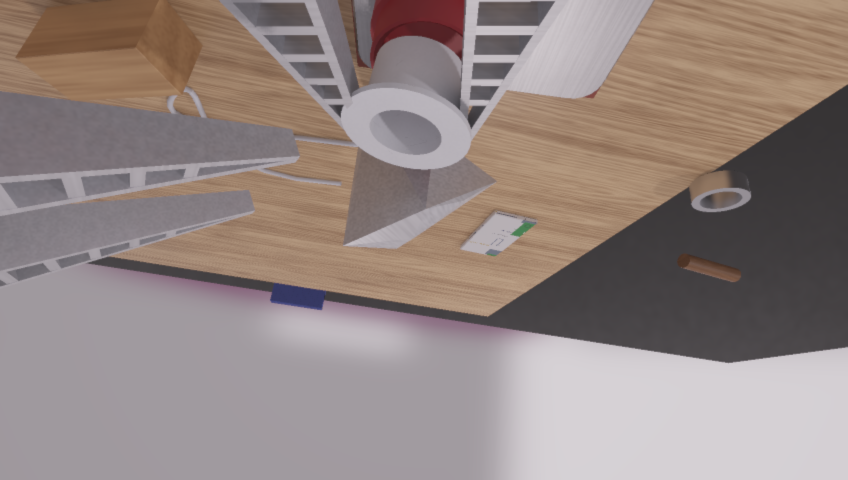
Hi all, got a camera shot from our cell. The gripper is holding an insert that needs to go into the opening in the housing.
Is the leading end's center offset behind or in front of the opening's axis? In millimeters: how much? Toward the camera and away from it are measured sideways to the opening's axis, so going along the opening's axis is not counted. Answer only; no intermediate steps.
behind, 0.2 mm
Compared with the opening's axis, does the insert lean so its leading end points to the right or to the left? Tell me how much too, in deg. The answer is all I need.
right, 4°
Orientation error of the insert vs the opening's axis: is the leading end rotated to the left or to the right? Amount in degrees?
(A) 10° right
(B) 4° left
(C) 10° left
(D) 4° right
D
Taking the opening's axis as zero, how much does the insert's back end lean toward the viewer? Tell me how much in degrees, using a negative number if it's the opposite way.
-2
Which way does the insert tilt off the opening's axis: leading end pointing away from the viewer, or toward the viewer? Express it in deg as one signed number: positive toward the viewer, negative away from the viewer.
2
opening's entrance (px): [426, 66]
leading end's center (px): [420, 72]
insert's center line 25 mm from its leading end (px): [405, 132]
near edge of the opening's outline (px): [432, 27]
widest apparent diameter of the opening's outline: 95 px
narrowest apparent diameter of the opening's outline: 72 px
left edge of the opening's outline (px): [379, 58]
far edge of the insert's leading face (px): [416, 101]
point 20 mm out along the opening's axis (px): [419, 112]
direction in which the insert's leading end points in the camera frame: [0.19, -0.92, 0.35]
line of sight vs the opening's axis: 45°
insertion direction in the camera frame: [0.11, -0.91, 0.39]
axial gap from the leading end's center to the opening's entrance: 3.0 mm
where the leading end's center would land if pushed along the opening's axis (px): [421, 66]
